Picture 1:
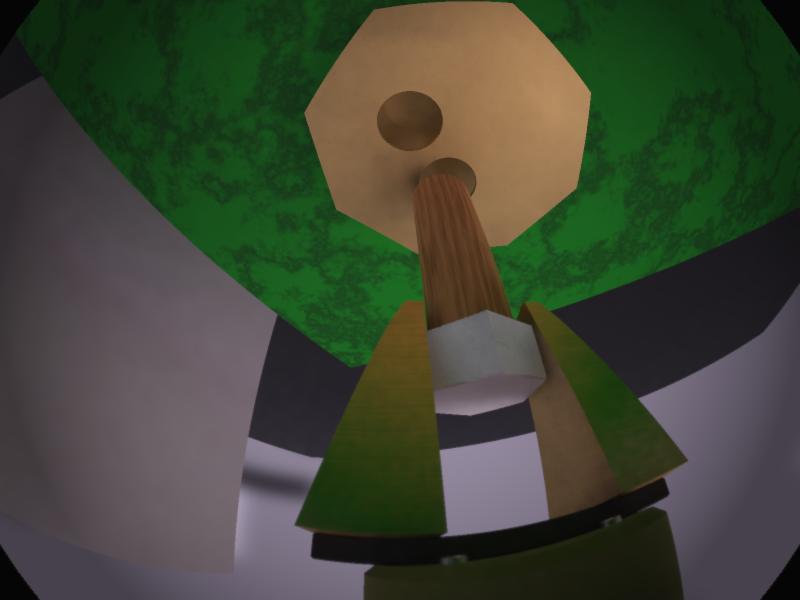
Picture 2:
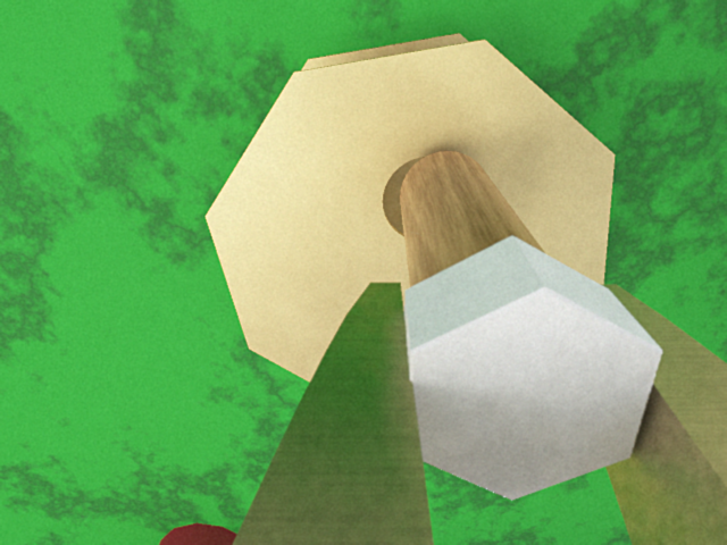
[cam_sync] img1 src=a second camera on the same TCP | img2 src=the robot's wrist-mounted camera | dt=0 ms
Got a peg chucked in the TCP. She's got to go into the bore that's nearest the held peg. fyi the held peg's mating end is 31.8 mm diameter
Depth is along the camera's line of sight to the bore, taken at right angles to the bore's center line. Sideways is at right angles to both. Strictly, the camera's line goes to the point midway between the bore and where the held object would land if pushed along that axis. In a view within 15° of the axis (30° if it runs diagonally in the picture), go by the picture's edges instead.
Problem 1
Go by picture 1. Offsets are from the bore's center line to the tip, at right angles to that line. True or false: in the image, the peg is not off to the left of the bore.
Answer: False

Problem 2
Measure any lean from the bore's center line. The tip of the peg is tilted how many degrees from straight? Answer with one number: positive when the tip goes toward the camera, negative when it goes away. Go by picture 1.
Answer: +2°

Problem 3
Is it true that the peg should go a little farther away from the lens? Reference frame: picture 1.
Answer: No

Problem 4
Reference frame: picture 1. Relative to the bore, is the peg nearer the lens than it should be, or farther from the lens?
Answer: Farther

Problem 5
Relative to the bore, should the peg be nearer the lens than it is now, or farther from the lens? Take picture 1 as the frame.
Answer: Nearer
